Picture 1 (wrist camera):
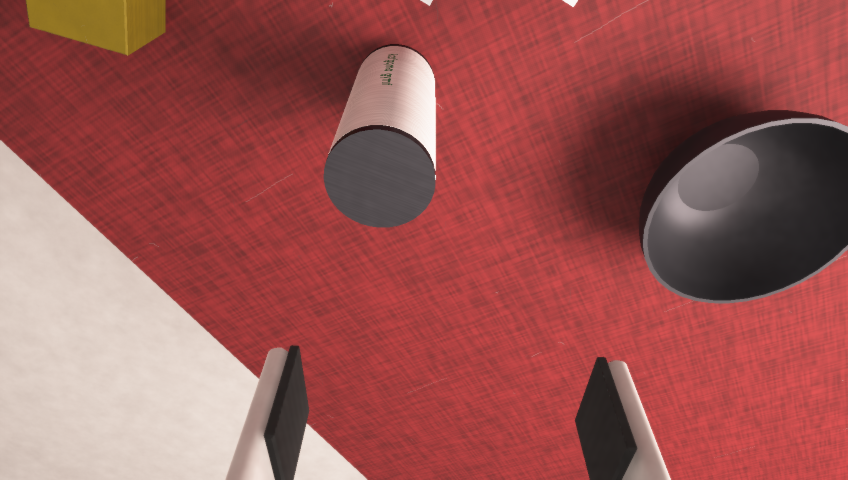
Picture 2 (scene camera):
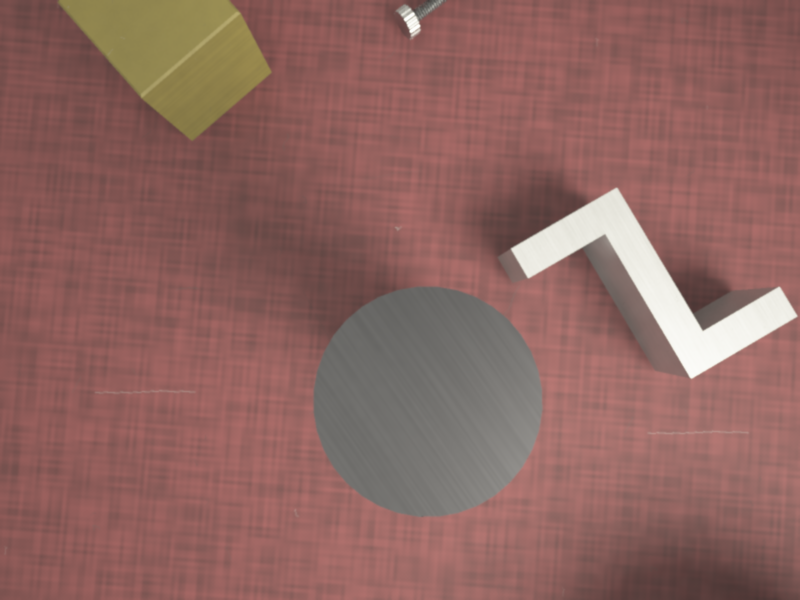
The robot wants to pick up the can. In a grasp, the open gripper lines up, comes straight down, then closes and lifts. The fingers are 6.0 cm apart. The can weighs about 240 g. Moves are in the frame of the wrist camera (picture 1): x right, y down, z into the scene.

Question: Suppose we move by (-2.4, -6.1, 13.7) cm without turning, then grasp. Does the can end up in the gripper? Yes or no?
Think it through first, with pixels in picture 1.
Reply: Open fingertips: (320, 175) and (445, 180)
Their height above the table: 12.9 cm
Way in: clear.
The fingers overlap it by 0.5 cm from their tips.
Width at the pads: 5.2 cm
Once gripped, the pads press on it head-on.
Weight: about 240 g
Center of mass: (389, 123), 0.1 cm horizontally from the middle of where it's gripped
The pads can hold that.
Answer: Yes

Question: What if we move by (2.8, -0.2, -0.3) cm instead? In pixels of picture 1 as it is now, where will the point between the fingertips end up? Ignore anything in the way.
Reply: (580, 380)

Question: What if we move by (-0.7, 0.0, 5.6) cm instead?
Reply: (416, 335)
